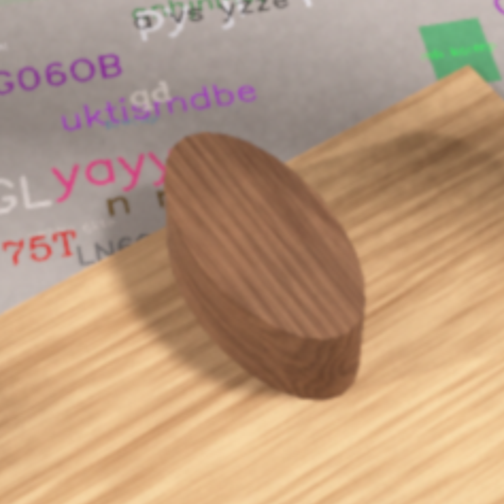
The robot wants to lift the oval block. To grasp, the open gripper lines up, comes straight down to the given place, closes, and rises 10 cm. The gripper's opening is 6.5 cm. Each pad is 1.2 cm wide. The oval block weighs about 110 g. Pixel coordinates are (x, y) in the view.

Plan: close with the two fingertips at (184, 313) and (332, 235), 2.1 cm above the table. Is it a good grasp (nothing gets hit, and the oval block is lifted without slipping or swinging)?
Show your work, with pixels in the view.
Way in: clear.
The fingers overlap it by 2.0 cm from their tips.
Width at the pads: 5.3 cm
Once gripped, the pads press on it head-on.
Weight: about 110 g
Center of mass: (262, 264), 0.3 cm horizontally from the middle of where it's gripped
The pads can hold that.
Answer: Yes.
